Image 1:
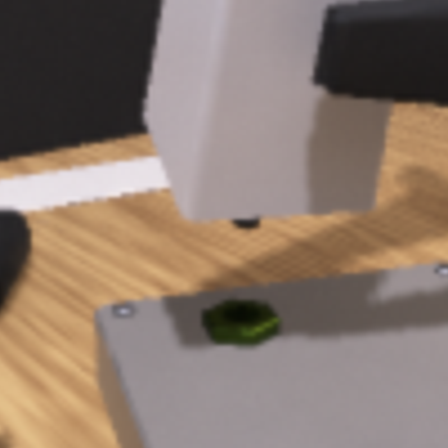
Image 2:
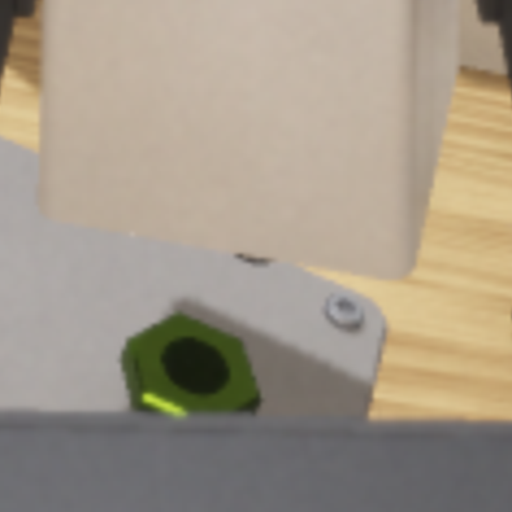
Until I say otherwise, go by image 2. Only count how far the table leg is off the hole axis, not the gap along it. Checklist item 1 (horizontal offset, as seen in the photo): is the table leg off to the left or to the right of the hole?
Right
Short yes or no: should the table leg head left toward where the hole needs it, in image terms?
Yes
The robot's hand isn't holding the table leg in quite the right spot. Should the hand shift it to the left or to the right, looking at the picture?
It should shift it to the left.
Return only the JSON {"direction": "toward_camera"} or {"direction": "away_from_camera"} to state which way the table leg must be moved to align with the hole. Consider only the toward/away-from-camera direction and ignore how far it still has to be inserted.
{"direction": "away_from_camera"}
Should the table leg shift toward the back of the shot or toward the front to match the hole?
Toward the back
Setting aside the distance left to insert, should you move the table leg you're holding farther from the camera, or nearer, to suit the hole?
Farther
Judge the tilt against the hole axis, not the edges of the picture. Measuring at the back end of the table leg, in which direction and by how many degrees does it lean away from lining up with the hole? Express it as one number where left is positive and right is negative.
+16.6°
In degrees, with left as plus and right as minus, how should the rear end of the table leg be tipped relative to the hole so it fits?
-16.6°
